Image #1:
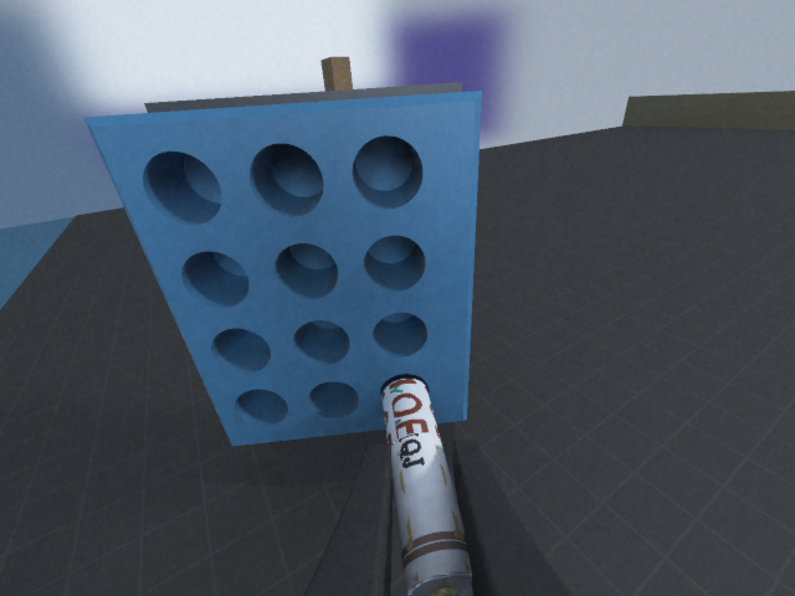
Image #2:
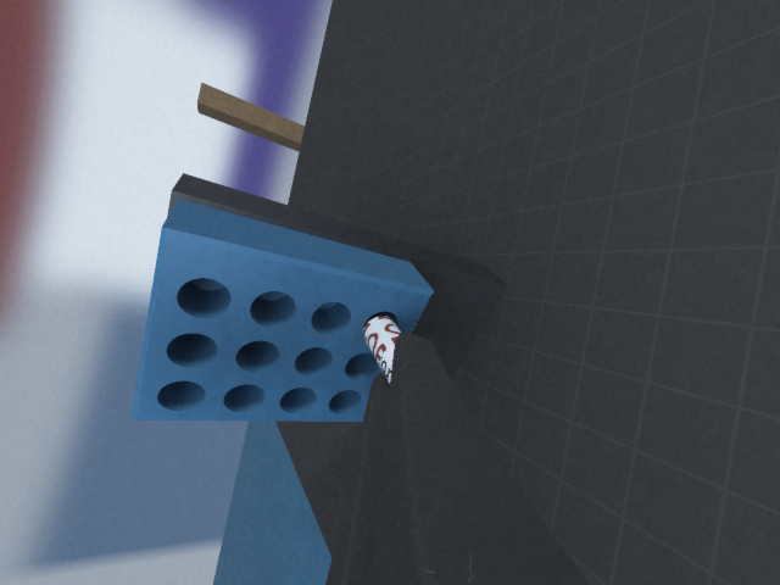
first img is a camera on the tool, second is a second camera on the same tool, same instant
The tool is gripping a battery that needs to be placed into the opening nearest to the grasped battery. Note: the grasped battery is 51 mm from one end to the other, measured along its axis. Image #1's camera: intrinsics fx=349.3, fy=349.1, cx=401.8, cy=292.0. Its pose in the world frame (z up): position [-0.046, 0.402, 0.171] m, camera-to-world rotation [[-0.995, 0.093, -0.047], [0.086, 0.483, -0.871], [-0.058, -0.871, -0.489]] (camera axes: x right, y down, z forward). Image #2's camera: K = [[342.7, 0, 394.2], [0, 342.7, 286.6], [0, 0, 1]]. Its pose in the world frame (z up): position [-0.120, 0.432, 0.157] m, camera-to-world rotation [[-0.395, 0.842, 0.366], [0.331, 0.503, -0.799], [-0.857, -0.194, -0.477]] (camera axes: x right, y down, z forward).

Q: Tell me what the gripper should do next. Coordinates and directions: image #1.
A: Tilt the battery's tail end 3.1° left and 3.1° closer to the camera, pivoting on its tip. Move the battery 2.0 mm farther from the camera. Then slide it straight in.
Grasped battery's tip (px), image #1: (404, 394)
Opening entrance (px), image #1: (404, 392)
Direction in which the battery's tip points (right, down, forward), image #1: [-0.15, -0.52, 0.84]
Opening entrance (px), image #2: (381, 326)
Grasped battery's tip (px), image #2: (378, 329)
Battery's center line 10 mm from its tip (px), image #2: (387, 343)
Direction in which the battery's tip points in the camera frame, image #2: [-0.40, -0.46, 0.79]
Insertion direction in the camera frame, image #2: [-0.33, -0.50, 0.80]
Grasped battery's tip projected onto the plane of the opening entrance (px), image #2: (376, 326)
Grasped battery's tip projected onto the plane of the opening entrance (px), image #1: (403, 388)

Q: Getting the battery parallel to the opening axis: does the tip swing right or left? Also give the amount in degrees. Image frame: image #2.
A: Right, 4.4°

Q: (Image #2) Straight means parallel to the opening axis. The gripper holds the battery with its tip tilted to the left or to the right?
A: The tip is tilted to the left.
